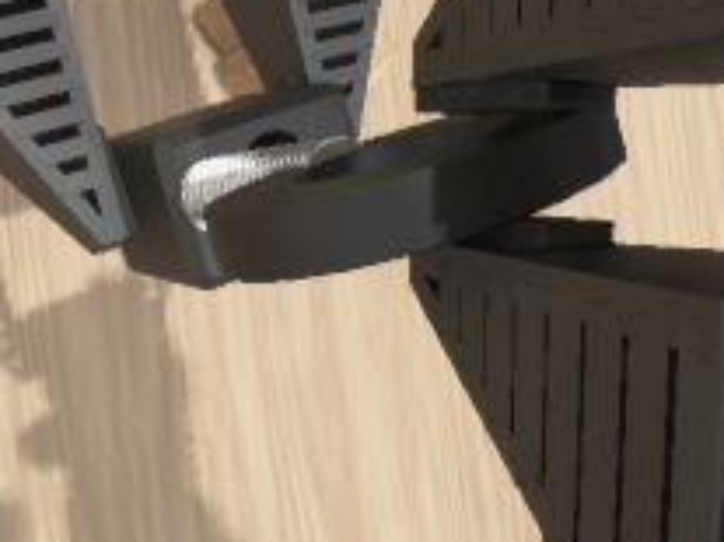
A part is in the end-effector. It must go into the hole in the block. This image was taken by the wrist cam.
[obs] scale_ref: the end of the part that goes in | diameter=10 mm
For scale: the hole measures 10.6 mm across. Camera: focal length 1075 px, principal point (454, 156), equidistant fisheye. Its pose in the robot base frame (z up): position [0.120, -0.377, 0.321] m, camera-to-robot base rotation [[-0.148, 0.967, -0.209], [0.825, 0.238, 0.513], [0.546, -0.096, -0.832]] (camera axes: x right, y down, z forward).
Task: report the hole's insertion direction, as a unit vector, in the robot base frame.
[-0.07, -0.06, -1.00]

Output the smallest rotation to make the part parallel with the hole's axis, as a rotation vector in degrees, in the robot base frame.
[-1, 3, 0]

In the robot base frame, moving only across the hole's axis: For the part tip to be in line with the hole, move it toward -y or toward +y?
+y

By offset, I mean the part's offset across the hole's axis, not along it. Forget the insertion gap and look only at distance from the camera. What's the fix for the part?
Move it away from the camera.

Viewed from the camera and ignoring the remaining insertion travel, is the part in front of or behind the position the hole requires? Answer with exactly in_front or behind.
in_front

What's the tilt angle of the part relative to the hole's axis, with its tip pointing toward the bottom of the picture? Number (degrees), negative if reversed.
3

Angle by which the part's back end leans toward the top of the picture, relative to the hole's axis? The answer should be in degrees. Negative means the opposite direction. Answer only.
3

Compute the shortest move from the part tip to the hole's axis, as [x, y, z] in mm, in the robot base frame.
[-6.8, 12.5, -0.3]

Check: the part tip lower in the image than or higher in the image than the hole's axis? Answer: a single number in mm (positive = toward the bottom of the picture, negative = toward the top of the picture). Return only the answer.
3.9

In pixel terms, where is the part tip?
(216, 195)

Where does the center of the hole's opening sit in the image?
(277, 167)

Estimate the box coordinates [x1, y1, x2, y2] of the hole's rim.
[243, 130, 310, 204]

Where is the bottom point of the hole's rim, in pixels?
(277, 204)

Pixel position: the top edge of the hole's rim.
(278, 129)

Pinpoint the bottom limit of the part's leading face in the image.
(216, 233)

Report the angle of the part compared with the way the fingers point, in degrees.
4°

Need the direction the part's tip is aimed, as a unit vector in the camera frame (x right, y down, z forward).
[-0.58, 0.07, 0.81]

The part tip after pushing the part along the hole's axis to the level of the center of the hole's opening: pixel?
(187, 194)

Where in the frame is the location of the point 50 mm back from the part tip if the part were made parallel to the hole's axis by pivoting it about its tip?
(439, 204)
